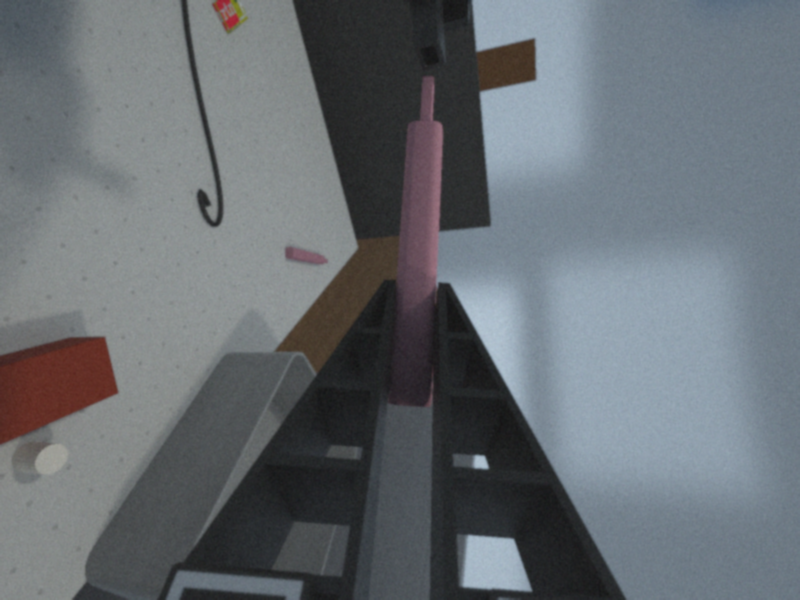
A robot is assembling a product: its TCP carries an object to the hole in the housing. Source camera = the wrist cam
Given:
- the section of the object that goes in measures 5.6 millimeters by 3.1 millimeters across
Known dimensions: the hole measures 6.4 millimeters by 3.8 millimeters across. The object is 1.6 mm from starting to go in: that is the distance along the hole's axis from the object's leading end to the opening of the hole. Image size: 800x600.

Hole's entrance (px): (429, 56)
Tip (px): (428, 82)
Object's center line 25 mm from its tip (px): (423, 163)
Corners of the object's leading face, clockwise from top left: (422, 76), (433, 75), (434, 89), (423, 89)
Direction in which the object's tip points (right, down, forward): [0.06, -0.99, 0.14]
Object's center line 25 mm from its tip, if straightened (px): (432, 162)
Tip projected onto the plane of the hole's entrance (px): (428, 77)
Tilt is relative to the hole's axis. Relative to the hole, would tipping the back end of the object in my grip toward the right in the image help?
Yes
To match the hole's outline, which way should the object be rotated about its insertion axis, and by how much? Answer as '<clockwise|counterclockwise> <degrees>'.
counterclockwise 11
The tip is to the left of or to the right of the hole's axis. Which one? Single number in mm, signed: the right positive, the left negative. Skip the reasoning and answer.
-0.7
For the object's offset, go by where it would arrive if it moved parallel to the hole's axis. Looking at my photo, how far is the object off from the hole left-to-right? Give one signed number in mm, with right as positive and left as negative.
-0.7 mm
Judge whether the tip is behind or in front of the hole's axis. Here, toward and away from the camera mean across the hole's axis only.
Behind
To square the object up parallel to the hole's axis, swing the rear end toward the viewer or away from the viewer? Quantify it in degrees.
Toward, 1°
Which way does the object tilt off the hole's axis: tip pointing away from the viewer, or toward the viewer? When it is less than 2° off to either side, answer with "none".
none
